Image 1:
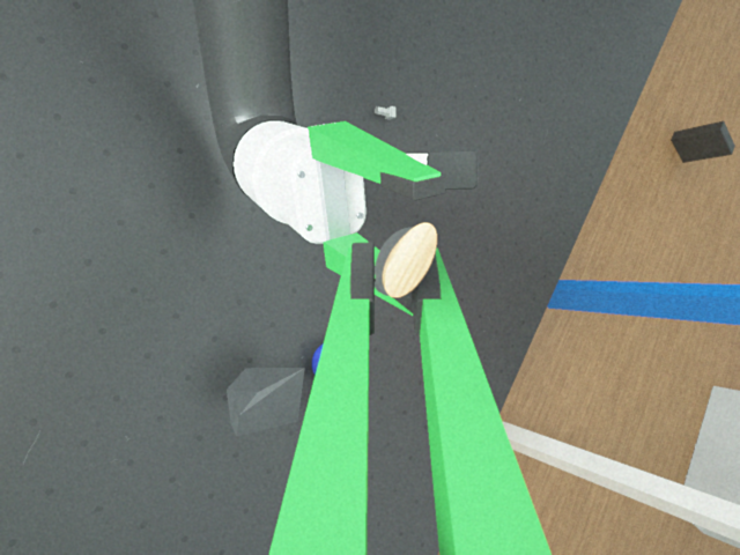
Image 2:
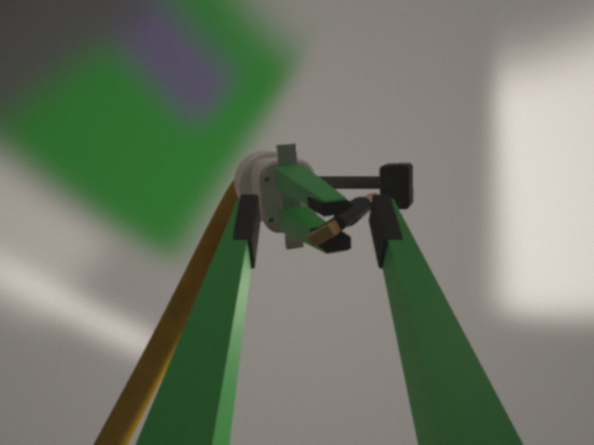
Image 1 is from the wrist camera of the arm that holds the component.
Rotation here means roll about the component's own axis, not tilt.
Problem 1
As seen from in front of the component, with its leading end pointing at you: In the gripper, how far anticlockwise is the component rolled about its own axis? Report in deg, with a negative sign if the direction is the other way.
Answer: 29
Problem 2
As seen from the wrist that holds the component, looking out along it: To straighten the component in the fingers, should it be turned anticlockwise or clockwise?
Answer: anticlockwise
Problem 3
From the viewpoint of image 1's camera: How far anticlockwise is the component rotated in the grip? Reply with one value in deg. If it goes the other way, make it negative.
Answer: -29
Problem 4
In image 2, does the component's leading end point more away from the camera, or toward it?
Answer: toward
